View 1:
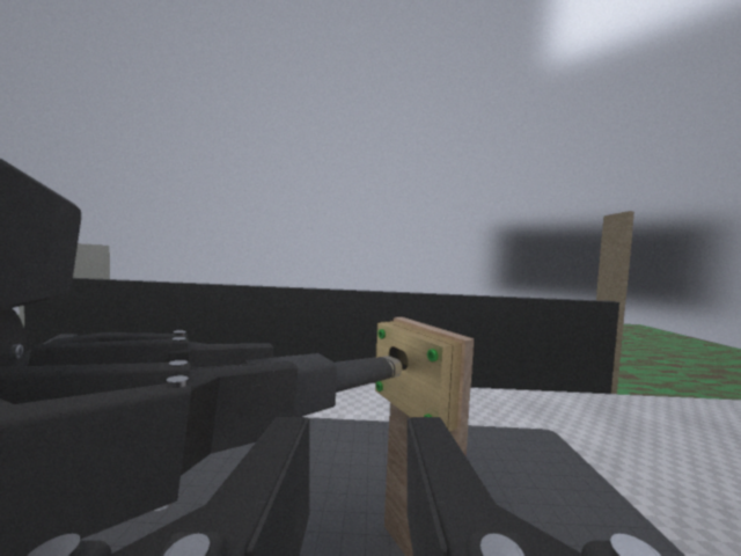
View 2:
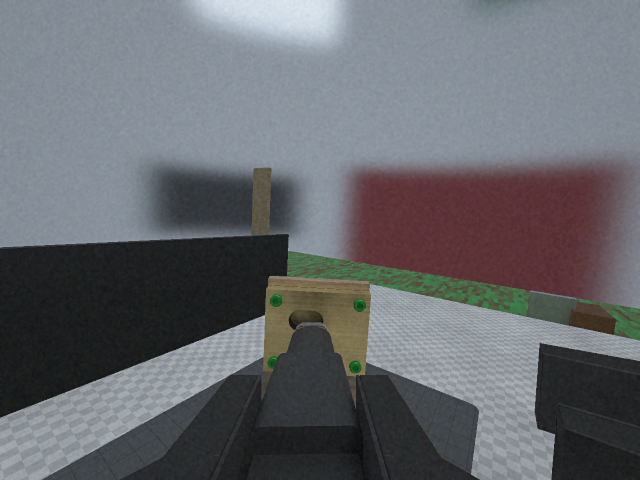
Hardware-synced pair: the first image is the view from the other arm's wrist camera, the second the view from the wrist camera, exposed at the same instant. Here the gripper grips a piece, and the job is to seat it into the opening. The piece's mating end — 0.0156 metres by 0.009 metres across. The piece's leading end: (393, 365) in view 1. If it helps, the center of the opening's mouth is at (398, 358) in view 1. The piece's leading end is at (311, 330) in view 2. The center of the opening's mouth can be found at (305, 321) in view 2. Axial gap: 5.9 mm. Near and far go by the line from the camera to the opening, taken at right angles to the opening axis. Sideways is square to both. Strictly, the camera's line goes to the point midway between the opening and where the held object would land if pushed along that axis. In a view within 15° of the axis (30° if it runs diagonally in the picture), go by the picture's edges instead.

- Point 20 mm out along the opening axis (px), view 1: (368, 364)
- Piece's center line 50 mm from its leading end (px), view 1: (306, 382)
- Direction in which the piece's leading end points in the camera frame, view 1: [0.82, 0.04, 0.57]
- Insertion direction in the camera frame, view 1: [0.83, 0.00, 0.55]
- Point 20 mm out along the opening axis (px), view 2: (303, 339)
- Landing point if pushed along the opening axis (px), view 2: (311, 325)
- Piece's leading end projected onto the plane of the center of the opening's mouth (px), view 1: (401, 363)
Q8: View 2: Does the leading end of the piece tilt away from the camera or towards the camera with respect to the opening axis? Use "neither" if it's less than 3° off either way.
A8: neither
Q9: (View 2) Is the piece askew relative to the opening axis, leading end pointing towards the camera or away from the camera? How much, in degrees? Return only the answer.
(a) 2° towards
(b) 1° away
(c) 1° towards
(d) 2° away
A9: d
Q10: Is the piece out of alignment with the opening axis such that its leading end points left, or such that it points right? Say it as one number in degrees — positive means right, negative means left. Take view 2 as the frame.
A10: -1
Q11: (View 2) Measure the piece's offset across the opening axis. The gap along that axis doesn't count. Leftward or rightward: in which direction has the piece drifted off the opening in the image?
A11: Rightward
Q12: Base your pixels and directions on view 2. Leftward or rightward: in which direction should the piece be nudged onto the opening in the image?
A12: Leftward
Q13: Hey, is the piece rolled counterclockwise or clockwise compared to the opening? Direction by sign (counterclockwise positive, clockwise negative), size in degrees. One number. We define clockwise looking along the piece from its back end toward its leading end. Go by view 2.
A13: 3
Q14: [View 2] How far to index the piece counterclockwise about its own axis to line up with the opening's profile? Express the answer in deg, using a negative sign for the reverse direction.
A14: -3
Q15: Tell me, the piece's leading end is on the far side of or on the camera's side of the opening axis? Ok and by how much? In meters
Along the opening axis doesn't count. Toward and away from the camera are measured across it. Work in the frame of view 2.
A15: Far side, 0.0022 m
